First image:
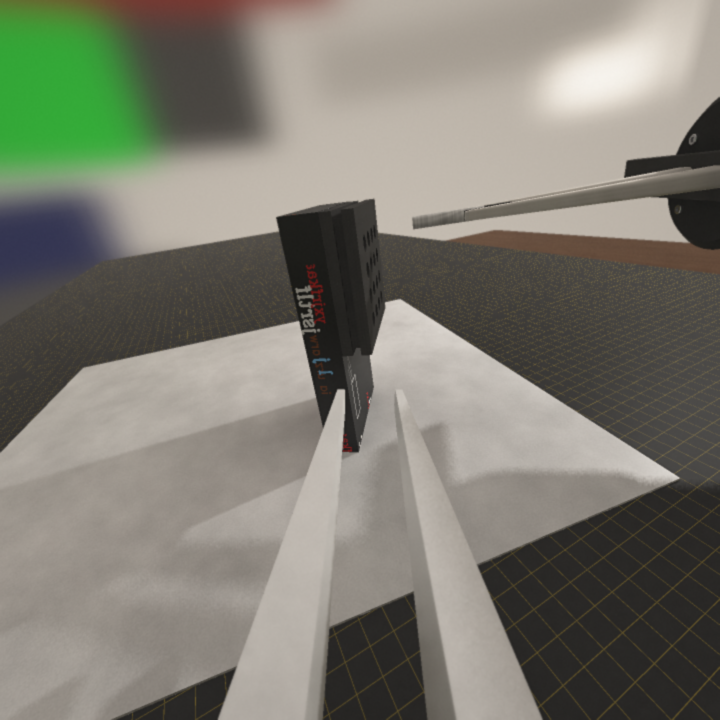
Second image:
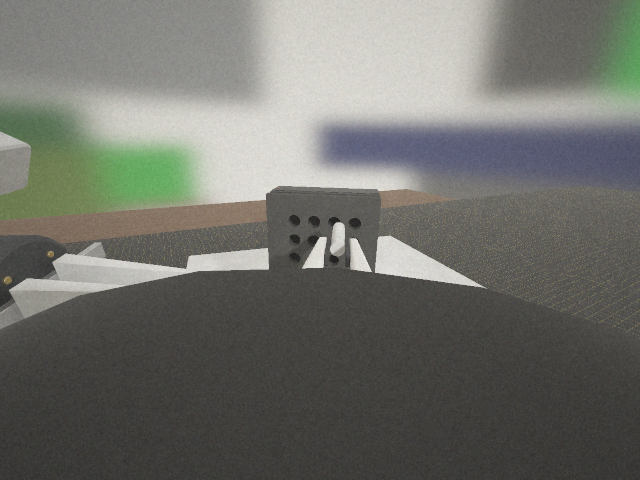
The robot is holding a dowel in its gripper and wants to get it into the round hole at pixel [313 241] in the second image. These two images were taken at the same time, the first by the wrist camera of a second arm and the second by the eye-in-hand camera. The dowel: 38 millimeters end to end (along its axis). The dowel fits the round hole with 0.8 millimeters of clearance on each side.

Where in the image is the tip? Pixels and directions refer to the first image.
(412, 223)
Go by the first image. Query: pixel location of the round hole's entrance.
(371, 264)
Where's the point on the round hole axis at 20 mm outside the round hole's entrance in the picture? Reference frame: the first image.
(408, 261)
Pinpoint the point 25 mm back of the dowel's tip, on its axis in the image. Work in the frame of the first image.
(458, 216)
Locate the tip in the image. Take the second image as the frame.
(338, 227)
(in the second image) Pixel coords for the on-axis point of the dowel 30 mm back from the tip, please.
(337, 243)
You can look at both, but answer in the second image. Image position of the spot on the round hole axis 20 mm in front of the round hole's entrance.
(309, 251)
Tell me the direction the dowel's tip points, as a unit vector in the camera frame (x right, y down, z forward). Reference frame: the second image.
[0.08, -0.29, 0.95]
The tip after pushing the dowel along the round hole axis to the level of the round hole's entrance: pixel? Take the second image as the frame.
(340, 218)
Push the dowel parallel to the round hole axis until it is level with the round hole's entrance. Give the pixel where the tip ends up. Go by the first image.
(371, 227)
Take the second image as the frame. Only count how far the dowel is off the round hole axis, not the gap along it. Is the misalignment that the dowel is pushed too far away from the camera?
No
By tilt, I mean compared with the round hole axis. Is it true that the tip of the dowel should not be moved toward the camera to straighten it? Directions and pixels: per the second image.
No
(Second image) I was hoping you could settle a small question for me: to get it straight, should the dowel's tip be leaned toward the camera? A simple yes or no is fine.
Yes
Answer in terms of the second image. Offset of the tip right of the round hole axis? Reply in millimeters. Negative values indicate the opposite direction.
12.5
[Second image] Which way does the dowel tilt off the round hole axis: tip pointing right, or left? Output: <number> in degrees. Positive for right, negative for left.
-1
